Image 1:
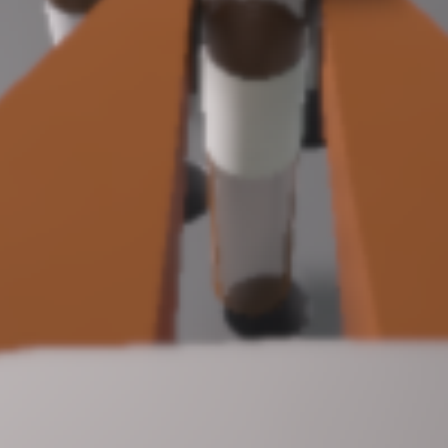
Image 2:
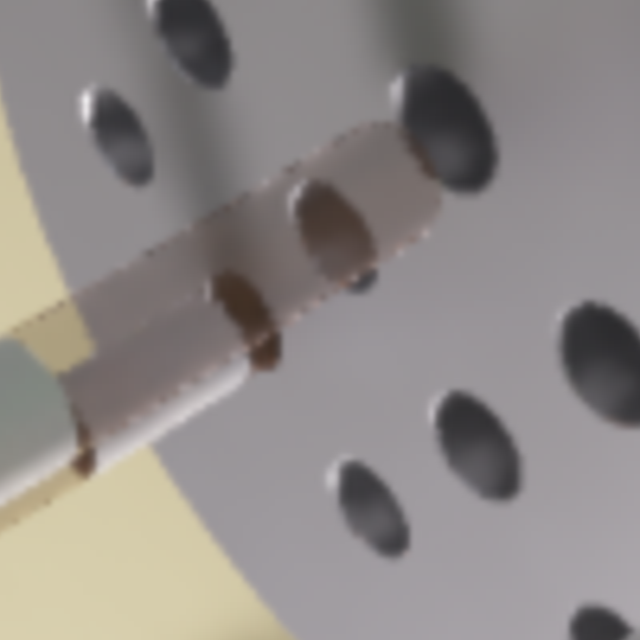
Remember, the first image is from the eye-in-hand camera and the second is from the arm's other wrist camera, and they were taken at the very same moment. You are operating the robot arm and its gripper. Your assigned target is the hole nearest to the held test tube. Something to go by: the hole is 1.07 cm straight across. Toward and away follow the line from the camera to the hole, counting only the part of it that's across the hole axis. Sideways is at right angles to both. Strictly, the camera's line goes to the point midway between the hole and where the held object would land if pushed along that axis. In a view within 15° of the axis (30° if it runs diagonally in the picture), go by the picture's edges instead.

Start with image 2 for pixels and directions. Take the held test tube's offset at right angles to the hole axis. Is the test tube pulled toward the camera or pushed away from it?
pushed

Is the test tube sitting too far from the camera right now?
Yes

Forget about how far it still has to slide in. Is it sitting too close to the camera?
No

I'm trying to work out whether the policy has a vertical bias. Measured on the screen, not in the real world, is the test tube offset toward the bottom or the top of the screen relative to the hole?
Bottom

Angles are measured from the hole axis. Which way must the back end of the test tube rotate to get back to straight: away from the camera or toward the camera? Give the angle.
Away from the camera, 3.3°
